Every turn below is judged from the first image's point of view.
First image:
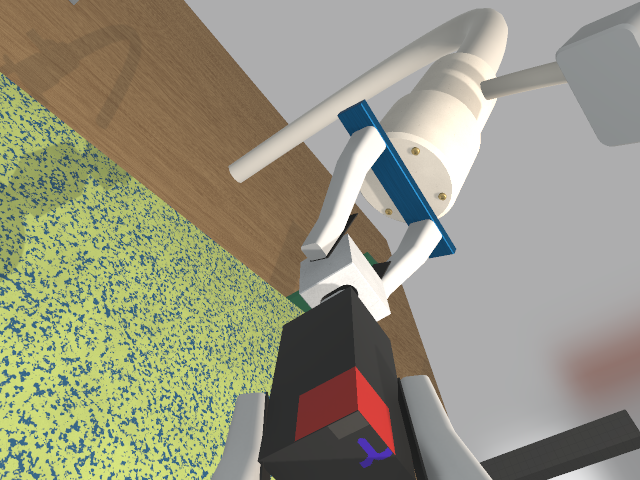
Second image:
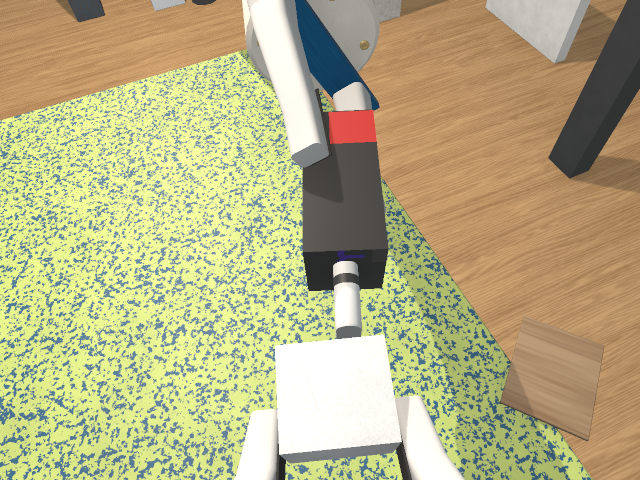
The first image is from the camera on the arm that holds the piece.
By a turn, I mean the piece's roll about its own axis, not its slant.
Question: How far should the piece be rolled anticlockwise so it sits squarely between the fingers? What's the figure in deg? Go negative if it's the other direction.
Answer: -29
